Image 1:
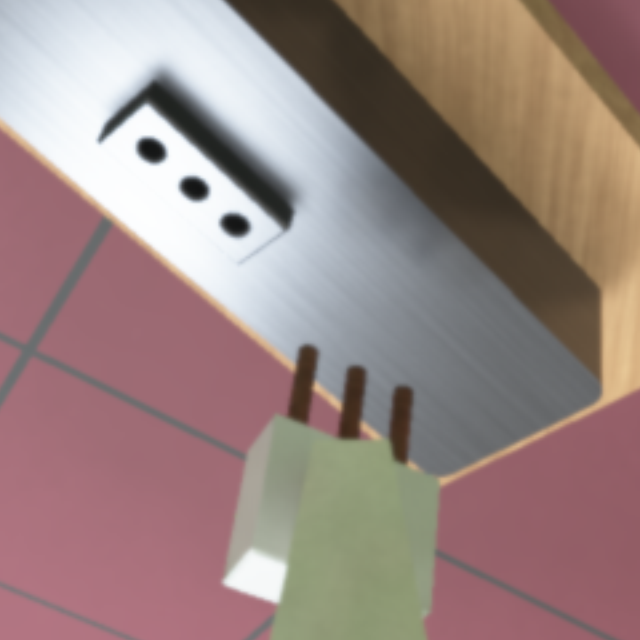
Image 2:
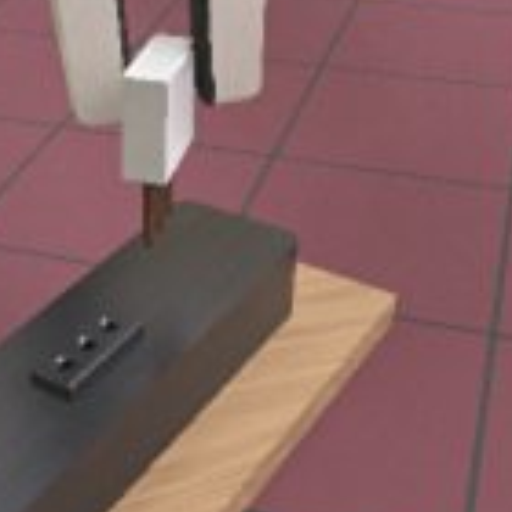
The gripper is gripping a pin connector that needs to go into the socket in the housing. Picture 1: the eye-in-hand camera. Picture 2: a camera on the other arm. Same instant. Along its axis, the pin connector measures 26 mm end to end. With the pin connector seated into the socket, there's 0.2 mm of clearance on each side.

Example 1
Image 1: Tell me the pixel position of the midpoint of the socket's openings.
[194, 188]
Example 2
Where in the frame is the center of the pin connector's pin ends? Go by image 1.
[356, 372]
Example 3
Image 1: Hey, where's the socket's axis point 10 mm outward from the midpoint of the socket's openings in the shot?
[169, 258]
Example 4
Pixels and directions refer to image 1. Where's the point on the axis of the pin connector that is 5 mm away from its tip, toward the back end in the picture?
[351, 411]
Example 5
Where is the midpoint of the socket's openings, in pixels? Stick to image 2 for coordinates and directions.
[87, 343]
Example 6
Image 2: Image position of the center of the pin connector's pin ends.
[157, 228]
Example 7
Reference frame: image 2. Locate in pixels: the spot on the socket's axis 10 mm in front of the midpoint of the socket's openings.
[81, 285]
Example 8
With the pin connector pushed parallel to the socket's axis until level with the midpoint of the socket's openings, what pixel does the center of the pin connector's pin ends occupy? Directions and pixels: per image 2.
[159, 269]
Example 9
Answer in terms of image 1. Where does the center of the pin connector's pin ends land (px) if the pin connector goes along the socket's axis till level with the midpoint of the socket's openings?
[366, 320]
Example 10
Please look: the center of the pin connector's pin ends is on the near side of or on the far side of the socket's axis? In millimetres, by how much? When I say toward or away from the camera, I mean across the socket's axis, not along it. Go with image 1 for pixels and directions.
9.9 mm to the far side
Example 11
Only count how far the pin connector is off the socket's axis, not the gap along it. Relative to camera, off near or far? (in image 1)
Far
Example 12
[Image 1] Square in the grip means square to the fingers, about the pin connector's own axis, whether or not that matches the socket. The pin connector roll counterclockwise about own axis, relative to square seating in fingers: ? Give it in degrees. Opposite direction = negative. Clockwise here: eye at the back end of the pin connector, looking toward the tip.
-29
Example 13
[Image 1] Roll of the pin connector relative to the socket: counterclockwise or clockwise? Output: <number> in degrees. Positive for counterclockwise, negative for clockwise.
+19
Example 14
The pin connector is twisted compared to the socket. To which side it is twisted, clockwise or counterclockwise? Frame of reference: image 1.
Counterclockwise
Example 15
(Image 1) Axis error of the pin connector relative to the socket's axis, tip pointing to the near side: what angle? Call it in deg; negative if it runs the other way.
+3
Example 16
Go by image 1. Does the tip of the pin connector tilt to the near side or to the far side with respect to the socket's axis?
near side
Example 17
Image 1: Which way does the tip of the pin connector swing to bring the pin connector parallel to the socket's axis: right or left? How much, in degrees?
2 degrees right
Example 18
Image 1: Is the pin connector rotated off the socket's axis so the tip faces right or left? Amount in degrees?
2 degrees left
